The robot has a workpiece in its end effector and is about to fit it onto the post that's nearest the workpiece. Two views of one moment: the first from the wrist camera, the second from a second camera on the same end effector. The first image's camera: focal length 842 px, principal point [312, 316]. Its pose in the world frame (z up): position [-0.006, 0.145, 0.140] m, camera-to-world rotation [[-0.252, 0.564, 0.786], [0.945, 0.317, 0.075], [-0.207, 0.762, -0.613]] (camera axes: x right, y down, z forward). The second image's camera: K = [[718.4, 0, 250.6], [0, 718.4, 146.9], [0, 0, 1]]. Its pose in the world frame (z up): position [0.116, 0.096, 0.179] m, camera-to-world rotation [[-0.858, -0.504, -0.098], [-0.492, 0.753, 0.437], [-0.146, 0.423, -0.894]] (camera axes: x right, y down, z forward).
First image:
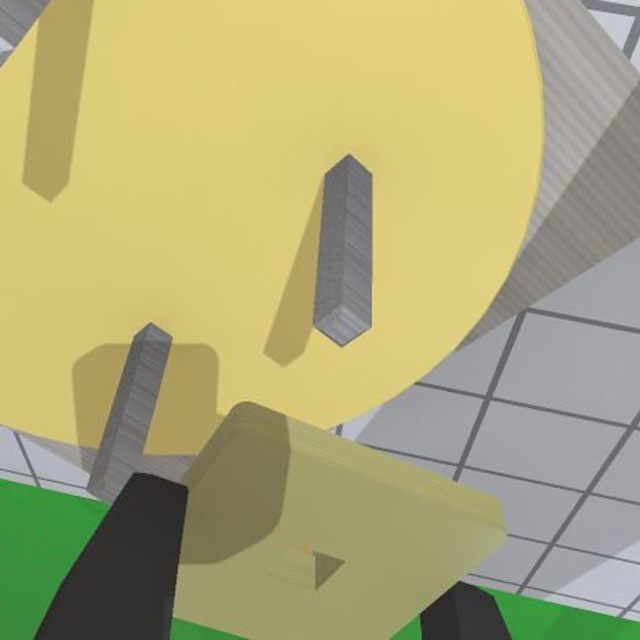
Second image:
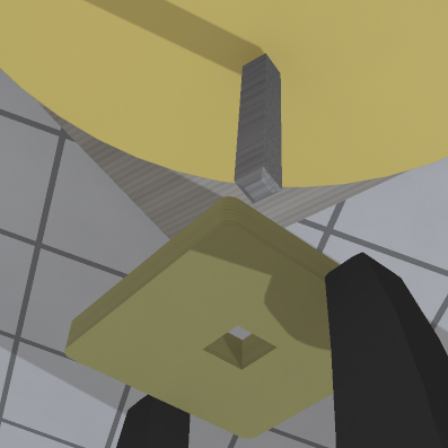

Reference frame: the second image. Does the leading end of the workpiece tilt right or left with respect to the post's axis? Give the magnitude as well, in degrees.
Left, 1.6°
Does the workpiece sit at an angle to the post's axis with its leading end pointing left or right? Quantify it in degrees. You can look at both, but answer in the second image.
Left, 1.6°
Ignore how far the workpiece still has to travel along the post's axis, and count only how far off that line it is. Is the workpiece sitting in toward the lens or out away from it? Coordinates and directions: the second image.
in
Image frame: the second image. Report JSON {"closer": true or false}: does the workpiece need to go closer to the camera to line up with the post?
{"closer": false}
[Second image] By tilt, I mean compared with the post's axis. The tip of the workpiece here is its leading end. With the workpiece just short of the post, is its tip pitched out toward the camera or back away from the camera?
Out toward the camera
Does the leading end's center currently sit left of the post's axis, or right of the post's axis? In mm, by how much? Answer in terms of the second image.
Left, 2.1 mm
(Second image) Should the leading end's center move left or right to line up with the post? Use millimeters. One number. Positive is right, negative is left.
+2.1
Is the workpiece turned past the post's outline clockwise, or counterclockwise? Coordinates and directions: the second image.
counterclockwise
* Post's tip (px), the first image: [341, 332]
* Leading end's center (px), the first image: [304, 533]
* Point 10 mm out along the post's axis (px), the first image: [339, 379]
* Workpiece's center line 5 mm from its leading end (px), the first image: [304, 567]
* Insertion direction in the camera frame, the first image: [0.06, -0.67, 0.74]
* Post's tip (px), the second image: [258, 190]
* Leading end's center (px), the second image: [240, 318]
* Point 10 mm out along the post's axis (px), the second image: [256, 226]
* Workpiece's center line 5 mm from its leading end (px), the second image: [239, 347]
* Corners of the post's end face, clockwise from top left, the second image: [244, 187], [261, 179], [271, 192], [255, 200]
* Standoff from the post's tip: 34.6 mm
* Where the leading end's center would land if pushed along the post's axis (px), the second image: [247, 172]
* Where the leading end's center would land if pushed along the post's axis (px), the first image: [318, 344]
